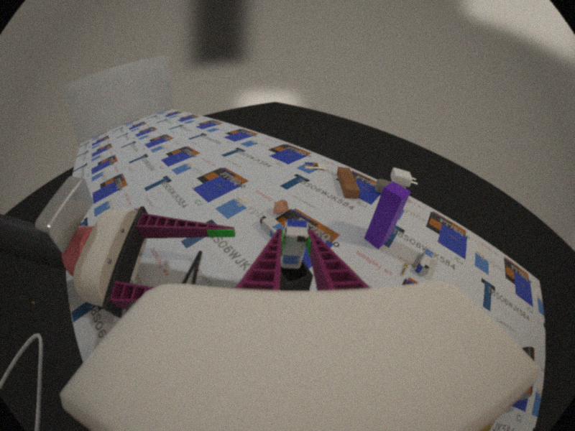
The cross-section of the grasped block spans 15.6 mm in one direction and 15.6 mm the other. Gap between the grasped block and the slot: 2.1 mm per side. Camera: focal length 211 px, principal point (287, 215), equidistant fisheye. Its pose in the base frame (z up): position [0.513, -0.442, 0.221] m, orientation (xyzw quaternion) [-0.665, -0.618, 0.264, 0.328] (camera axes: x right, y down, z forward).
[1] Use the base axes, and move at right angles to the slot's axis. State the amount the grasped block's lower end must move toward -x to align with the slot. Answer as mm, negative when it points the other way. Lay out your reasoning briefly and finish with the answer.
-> Move to the right ≈ 3.0 mm, along [0.20, 0.98, 0.00]
Move away from the viewer ≈ -6.0 mm, along [-0.98, 0.20, 0.00]
x: 3.0 × 0.2 + -6.0 × -0.98 = 6.5 mm
Answer: -6.5
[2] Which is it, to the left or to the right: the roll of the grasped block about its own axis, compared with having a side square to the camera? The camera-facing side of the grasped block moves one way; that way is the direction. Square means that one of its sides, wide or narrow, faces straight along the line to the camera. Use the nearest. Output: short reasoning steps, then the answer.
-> Across its tip, its midline runs from (282, 260) to (298, 261)
Square to the camera, that would run from (282, 258) to (298, 262)
So it's rolled about 9° to the right
Answer: right
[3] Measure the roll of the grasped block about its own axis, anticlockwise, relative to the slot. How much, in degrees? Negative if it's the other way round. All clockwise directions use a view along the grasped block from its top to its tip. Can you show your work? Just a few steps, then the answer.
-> Across its tip, its midline runs from (282, 260) to (298, 261)
Matched to the slot, that would run from (283, 263) to (297, 257)
So it's rolled about 27° clockwise
Answer: -27
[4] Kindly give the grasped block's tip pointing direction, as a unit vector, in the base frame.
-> [-0.10, -0.03, -0.99]
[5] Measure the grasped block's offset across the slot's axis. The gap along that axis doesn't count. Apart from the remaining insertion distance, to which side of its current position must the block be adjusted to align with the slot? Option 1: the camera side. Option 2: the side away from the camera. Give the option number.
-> 1
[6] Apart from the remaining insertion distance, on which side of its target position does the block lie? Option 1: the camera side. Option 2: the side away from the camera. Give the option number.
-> 2
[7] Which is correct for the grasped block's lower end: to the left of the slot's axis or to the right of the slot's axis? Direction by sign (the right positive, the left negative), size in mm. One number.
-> -3.0
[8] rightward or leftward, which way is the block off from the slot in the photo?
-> leftward
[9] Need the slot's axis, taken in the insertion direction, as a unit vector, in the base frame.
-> [0.00, 0.00, -1.00]
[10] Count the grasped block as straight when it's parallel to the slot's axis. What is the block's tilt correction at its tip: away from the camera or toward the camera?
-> The tip needs 6° toward the camera.
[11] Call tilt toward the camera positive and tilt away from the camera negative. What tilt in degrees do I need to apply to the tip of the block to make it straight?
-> +6°
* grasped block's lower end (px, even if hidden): (290, 260)
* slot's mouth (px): (293, 269)
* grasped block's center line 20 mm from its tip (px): (293, 246)
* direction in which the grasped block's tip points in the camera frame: [-0.09, 0.69, 0.72]
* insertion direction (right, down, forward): [-0.05, 0.76, 0.65]
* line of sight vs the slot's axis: 35°
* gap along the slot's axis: 3.8 mm
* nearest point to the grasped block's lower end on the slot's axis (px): (293, 266)
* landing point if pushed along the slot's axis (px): (290, 263)
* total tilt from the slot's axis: 6°
